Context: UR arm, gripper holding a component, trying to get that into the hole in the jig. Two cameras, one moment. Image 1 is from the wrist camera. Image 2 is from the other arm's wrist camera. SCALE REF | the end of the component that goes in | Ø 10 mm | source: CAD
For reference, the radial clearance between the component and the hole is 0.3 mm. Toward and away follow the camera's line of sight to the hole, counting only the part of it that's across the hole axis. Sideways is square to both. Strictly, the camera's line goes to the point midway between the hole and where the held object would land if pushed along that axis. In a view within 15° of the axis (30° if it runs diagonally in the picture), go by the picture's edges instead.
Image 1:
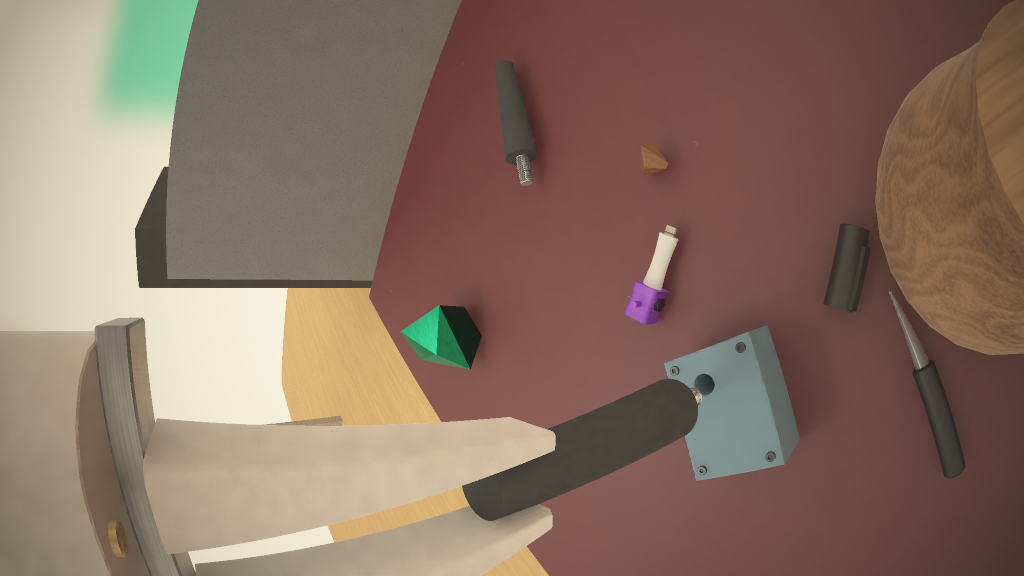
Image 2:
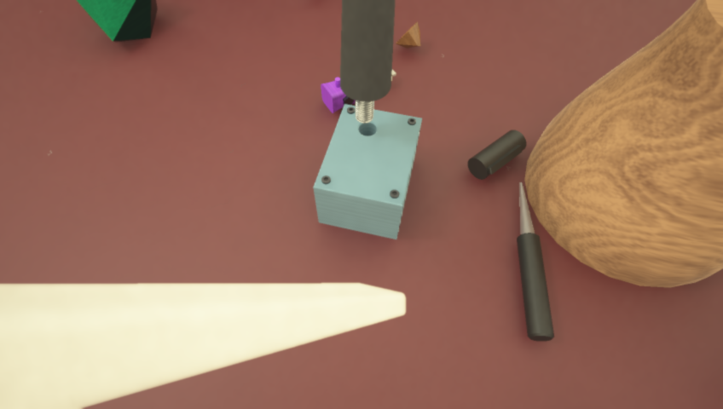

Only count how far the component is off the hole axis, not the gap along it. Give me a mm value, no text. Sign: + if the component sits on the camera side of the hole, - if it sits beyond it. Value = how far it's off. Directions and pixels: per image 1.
-1.9

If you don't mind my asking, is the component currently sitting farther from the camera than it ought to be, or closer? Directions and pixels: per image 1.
farther
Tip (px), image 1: [693, 397]
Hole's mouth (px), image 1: [703, 384]
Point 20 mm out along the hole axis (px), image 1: [686, 393]
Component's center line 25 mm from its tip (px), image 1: [668, 410]
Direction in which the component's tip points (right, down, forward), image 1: [0.75, 0.00, 0.66]
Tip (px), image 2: [364, 117]
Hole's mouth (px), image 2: [367, 128]
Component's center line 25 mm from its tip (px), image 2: [365, 81]
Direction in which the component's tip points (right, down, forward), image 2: [-0.02, 0.53, 0.85]
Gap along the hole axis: 11.9 mm
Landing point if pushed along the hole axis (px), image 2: [364, 131]
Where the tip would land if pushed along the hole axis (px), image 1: [703, 392]
